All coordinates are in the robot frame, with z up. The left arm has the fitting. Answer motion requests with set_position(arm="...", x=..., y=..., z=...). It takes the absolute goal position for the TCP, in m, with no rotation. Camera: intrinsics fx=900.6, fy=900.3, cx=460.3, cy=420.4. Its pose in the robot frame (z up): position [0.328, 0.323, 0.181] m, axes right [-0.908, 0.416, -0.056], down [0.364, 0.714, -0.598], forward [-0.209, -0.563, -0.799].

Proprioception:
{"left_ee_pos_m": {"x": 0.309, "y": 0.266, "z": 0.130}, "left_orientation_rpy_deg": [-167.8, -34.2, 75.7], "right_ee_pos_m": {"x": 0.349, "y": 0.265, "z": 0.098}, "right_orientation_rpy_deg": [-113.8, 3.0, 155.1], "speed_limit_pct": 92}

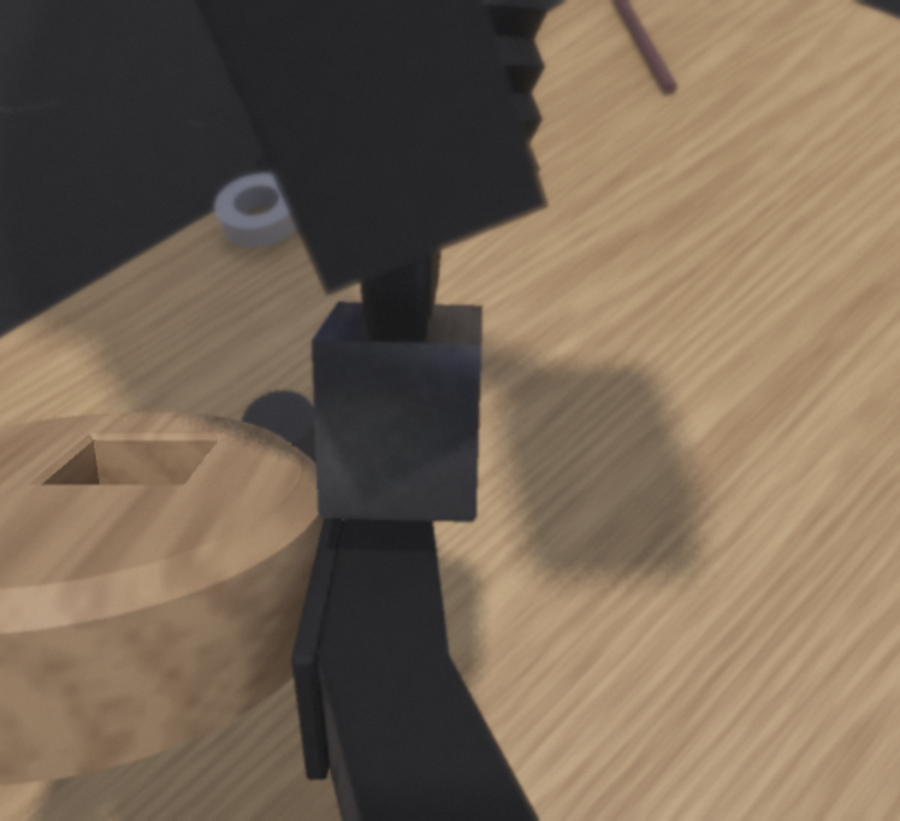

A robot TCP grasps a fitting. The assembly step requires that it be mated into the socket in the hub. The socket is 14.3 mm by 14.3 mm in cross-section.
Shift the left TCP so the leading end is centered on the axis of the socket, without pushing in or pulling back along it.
set_position(arm="left", x=0.333, y=0.246, z=0.126)
